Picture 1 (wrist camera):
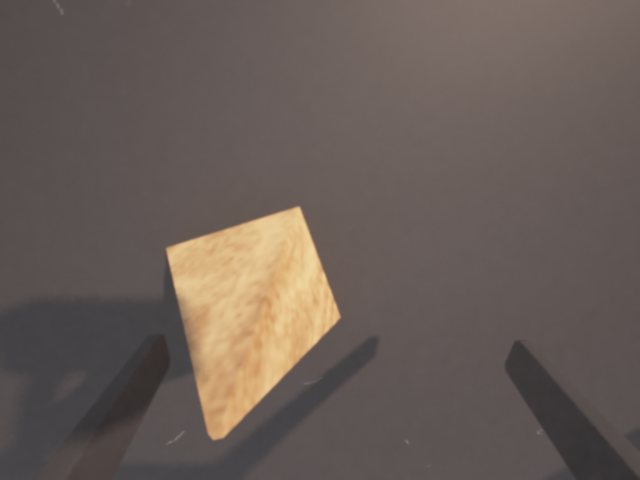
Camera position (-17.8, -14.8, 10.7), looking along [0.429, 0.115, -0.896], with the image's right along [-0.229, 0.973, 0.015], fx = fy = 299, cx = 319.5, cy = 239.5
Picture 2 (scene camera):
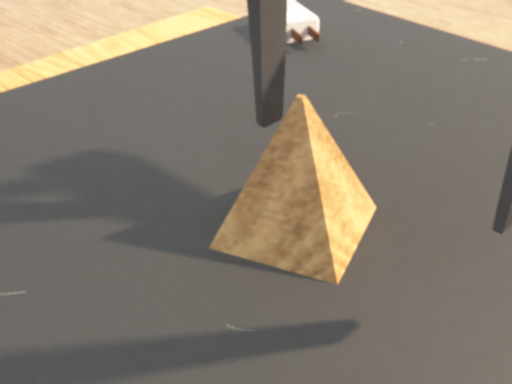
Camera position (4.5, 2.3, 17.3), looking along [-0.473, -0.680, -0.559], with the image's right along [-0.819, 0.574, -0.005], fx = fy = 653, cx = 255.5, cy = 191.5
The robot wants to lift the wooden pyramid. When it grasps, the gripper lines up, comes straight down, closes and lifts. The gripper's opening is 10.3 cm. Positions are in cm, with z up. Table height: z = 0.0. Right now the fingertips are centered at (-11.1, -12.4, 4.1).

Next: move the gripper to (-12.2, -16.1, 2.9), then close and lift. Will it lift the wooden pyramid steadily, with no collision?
No.
